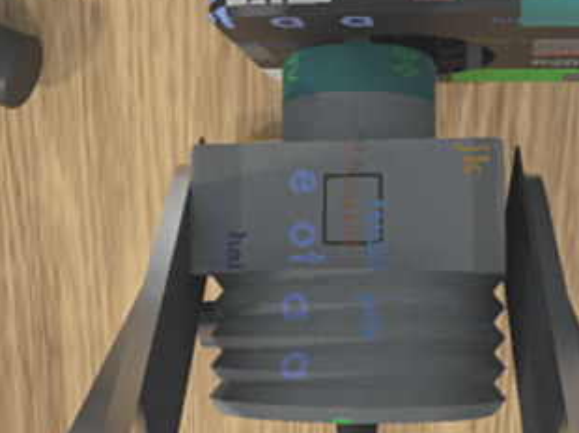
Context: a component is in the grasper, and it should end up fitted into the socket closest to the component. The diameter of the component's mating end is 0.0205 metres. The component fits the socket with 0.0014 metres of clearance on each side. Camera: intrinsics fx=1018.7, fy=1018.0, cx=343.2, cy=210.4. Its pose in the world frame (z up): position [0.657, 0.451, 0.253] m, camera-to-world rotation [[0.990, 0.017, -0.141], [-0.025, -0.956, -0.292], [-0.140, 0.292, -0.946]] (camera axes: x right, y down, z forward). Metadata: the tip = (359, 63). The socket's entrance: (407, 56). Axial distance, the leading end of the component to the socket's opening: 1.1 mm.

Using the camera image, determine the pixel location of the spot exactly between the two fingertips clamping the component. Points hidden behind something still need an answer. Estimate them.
(357, 196)
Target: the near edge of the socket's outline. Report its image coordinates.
(409, 34)
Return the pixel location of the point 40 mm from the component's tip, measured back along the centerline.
(357, 366)
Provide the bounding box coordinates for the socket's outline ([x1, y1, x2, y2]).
[319, 34, 494, 75]
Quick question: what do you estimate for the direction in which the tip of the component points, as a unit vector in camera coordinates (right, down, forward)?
[0.01, -0.99, 0.12]
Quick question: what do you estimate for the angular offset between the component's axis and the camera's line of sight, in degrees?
75°
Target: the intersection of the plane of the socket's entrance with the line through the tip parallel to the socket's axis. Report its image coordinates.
(359, 55)
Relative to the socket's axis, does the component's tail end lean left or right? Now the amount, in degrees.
right, 1°
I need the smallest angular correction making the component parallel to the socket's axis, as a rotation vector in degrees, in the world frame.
[2, -1, -1]
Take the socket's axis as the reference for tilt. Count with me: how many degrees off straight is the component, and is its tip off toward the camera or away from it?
2 degrees, away from the camera.
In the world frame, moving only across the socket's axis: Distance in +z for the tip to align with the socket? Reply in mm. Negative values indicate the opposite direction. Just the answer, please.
-1.0
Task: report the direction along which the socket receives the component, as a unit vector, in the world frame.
[0.00, 0.93, -0.38]
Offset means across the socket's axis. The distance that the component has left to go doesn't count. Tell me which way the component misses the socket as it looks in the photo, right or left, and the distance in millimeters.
Left, 6.4 millimeters
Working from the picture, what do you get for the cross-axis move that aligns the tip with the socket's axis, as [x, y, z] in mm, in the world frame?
[6.3, -0.4, -1.0]
